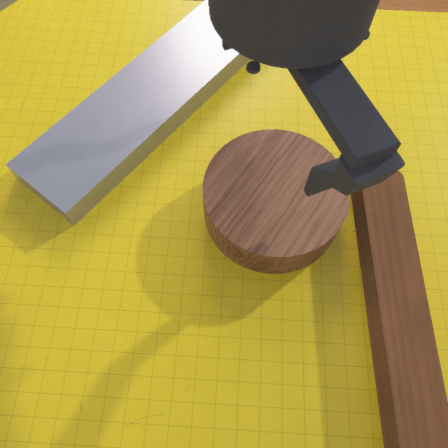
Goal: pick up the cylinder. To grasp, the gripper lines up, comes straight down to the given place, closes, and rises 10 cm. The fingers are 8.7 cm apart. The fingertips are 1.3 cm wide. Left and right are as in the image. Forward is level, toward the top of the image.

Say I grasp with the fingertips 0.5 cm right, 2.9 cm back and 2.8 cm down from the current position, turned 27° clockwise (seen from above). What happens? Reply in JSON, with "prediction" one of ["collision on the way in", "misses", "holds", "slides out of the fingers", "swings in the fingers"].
{"prediction": "holds"}
